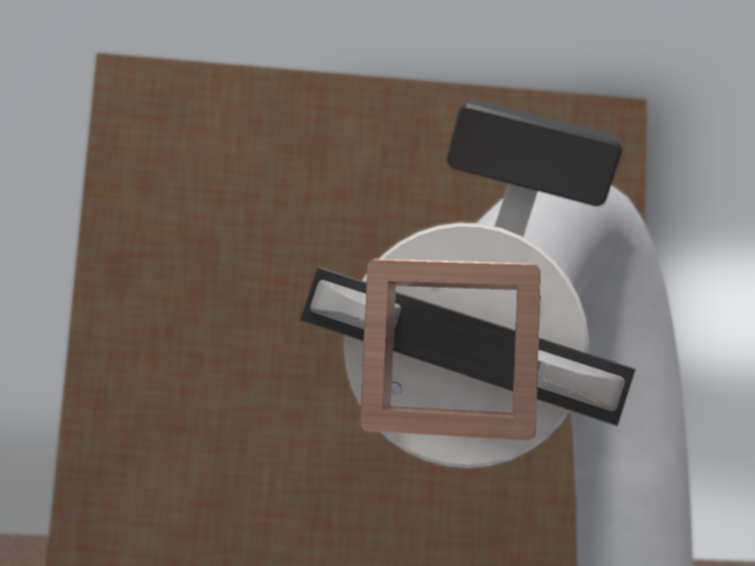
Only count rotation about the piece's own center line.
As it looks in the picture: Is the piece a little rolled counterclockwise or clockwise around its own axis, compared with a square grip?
Counterclockwise
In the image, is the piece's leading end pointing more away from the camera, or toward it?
Toward
